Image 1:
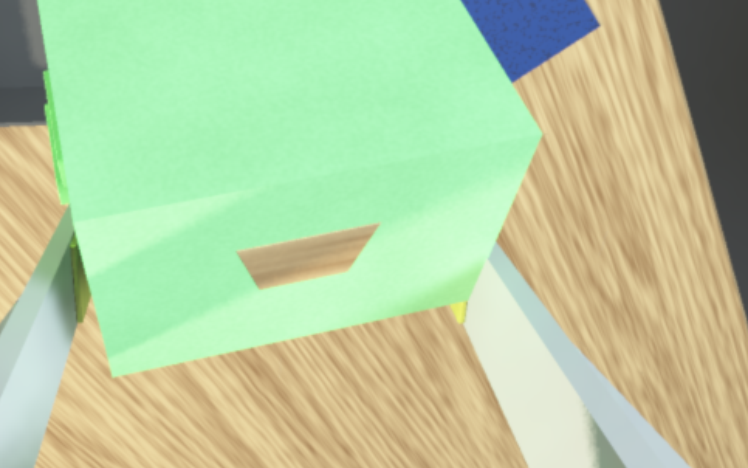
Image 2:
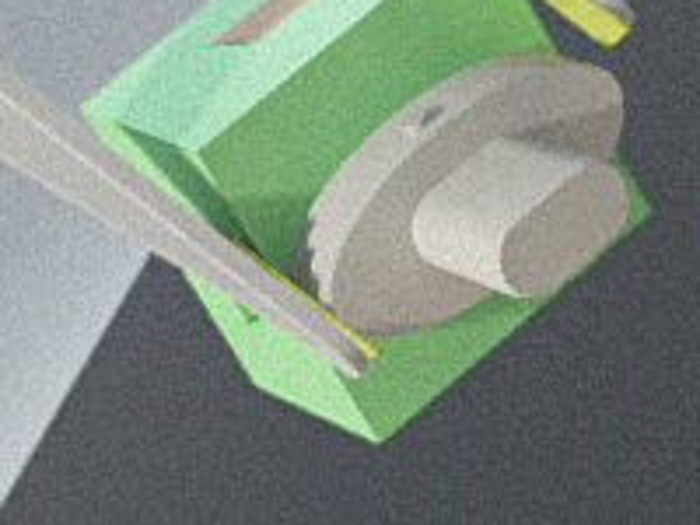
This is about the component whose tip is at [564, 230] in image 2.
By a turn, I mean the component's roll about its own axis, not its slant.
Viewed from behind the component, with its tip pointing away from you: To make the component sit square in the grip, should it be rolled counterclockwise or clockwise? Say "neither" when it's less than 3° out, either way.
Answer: clockwise
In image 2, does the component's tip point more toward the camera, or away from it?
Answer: toward
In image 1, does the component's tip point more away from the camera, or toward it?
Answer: away
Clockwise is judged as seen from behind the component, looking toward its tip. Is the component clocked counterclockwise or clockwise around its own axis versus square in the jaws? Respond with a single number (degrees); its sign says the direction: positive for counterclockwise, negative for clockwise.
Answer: 14
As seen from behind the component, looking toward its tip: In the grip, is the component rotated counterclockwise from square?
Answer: yes
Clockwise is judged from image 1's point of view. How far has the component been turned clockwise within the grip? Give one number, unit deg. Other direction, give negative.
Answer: -14
